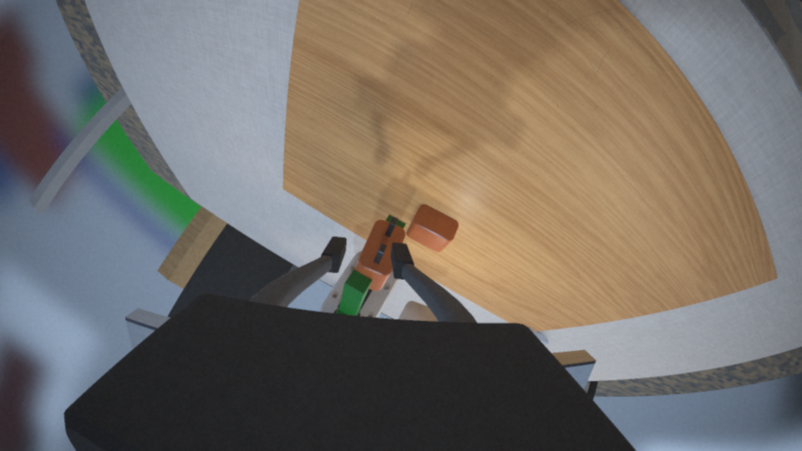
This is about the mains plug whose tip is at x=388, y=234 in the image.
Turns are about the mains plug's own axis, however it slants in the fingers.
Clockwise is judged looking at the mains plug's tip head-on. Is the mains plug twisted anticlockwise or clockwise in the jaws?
Anticlockwise
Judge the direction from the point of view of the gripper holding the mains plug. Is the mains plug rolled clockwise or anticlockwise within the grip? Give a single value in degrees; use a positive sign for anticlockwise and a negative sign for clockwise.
-8
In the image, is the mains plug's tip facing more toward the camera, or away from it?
Toward
